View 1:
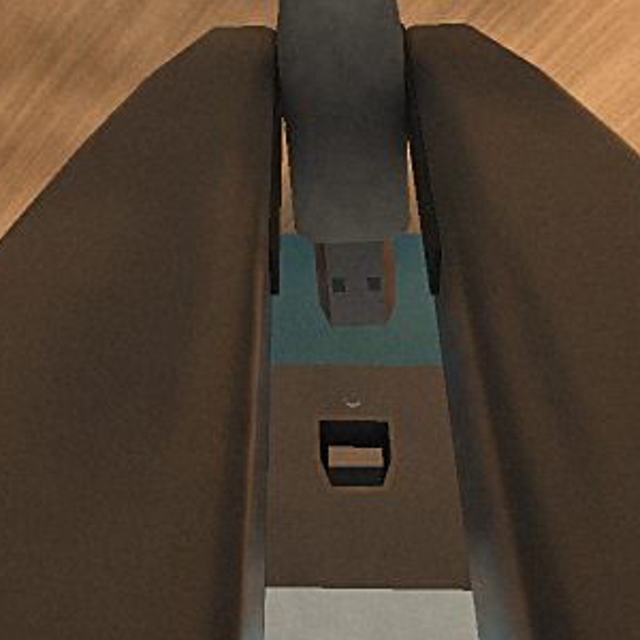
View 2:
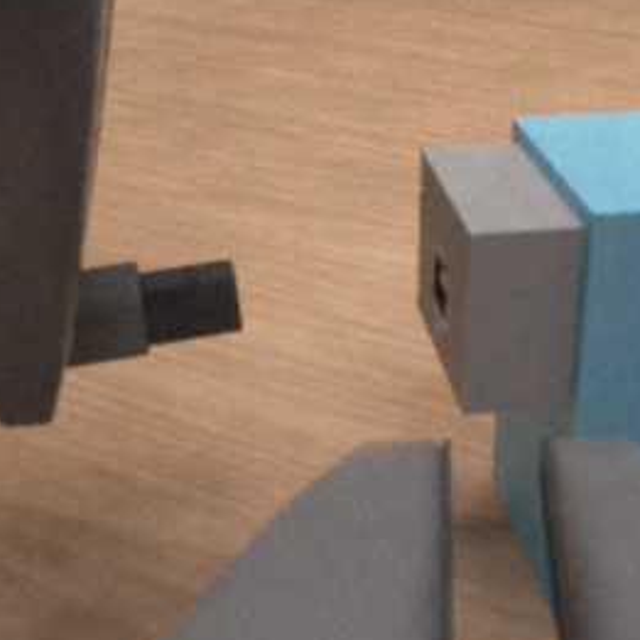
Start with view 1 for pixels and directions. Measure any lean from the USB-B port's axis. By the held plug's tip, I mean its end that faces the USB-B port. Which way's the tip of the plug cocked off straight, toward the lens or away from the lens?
Toward
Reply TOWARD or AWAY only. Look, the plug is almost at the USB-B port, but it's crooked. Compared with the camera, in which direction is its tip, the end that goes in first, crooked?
TOWARD
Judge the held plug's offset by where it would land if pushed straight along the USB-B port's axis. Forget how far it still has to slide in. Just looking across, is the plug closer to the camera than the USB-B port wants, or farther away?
closer
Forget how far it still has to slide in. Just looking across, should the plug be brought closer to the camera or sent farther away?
farther away
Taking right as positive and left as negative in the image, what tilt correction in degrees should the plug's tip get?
-3.3°
